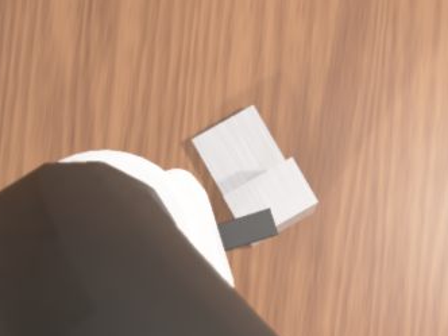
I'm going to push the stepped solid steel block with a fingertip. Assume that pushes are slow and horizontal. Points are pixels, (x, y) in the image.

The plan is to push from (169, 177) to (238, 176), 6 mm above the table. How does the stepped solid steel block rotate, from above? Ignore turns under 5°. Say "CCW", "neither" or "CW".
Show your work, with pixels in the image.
In the image, it goes mostly right.
The center of mass is at (263, 192). Projected to the push's height, it's at (264, 196).
The push's line passes above the center of mass.
Pushing right, above the center of mass, turns it clockwise.
Answer: CW
